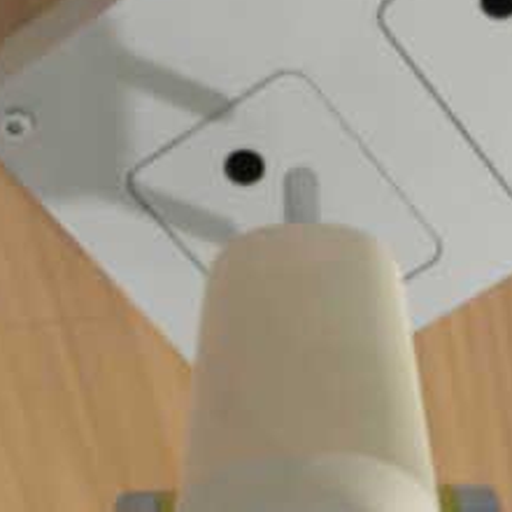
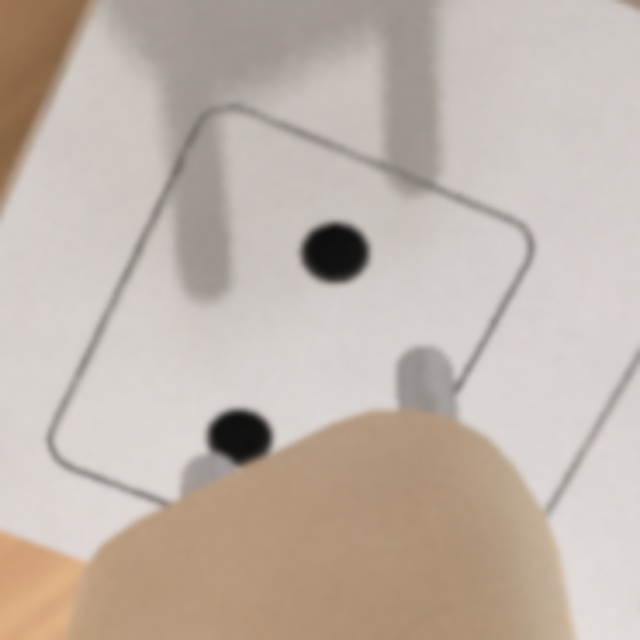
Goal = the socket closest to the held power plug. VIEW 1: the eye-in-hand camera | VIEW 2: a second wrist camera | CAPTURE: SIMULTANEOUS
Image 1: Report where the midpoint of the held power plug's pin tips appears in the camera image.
(302, 243)
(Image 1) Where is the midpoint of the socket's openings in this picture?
(286, 216)
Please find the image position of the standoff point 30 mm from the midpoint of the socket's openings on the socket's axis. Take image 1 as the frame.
(284, 385)
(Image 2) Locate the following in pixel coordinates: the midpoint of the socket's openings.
(286, 346)
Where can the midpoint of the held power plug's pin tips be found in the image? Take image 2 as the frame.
(315, 420)
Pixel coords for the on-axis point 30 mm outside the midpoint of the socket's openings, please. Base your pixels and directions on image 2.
(276, 619)
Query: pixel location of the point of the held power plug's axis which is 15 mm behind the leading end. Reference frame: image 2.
(314, 557)
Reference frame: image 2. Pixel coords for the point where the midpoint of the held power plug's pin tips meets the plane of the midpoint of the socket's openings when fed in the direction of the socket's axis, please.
(316, 358)
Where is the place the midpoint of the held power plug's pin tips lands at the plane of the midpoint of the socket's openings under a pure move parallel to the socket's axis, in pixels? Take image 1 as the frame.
(301, 206)
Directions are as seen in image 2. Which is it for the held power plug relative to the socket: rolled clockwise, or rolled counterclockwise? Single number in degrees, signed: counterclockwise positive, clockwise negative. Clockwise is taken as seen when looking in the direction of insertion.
-35
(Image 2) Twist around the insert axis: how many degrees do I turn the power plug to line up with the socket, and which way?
35°, counterclockwise
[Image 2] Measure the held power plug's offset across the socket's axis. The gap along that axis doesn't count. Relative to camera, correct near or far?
Near
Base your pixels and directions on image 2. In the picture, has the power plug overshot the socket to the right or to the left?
It has overshot to the right.
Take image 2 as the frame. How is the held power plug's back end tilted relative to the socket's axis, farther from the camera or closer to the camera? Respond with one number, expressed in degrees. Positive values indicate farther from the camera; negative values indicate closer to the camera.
0
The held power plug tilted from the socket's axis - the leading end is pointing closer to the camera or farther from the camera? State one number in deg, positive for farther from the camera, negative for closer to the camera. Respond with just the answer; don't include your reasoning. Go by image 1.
0
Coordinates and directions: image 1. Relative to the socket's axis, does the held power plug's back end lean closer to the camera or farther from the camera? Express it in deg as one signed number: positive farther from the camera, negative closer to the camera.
0
